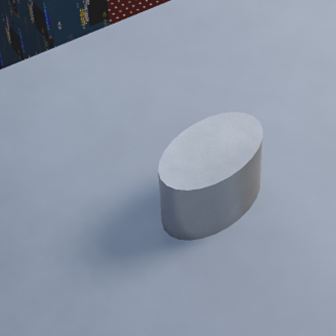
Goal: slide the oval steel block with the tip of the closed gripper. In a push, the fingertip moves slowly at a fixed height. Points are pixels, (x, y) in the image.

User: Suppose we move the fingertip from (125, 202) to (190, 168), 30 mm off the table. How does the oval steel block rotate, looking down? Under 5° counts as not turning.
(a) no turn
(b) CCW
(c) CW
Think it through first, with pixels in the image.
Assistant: In the image, it goes mostly right.
The center of mass is at (211, 175). Projected to the push's height, it's at (211, 158).
The push's line passes through the center of mass.
Pushing right, through the center of mass, slides it with almost no turn.
Answer: a
